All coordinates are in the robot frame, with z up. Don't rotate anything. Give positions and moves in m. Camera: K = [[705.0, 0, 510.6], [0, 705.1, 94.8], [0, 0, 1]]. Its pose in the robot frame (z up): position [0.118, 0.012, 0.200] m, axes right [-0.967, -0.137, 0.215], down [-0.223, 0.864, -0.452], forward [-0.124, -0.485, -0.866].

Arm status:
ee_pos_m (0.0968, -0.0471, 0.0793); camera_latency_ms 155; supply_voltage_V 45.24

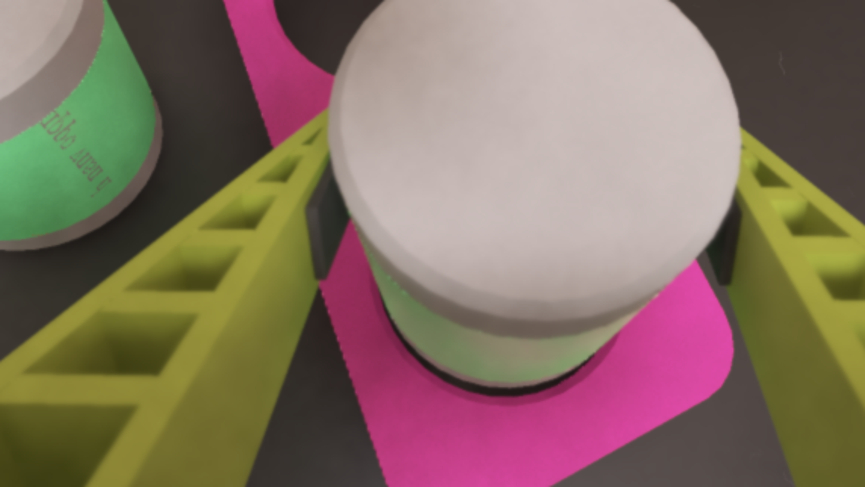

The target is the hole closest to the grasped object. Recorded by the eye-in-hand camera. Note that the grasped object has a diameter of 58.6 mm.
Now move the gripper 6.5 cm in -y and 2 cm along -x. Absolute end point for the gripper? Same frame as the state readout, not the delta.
(0.0768, -0.1121, 0.0793)

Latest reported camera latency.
155 ms
